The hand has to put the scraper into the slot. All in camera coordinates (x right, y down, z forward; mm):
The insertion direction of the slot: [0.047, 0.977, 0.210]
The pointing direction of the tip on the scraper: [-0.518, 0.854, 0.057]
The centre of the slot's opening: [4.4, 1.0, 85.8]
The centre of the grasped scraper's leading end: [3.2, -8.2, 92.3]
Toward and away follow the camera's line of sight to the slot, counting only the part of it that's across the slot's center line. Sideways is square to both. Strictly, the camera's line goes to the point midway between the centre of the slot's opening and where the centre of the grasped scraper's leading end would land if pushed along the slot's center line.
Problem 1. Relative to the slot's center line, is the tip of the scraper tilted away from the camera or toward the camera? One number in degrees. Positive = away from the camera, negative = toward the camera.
-9.9
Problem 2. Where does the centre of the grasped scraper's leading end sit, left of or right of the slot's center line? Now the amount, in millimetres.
1.1 mm left
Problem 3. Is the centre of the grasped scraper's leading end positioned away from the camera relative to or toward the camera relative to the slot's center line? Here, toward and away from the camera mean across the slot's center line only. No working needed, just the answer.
away
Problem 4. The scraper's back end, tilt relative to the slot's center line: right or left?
right
